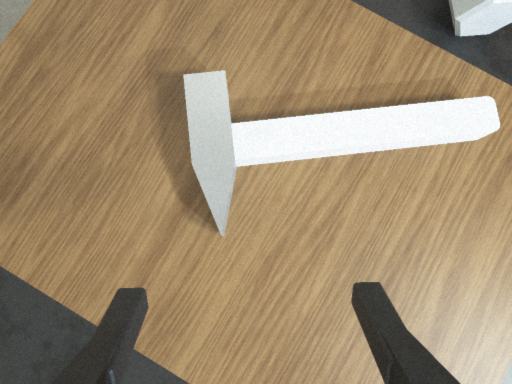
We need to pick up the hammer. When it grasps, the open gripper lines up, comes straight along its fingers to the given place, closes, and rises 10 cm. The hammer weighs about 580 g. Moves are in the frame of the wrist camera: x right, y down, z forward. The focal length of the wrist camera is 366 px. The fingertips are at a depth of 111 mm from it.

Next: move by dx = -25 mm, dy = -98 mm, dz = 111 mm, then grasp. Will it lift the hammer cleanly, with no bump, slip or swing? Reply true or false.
false

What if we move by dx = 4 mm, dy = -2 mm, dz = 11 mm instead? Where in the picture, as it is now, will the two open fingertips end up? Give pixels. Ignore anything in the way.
[169, 283] and [354, 278]

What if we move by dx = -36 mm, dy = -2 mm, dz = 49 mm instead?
[99, 261] and [241, 257]
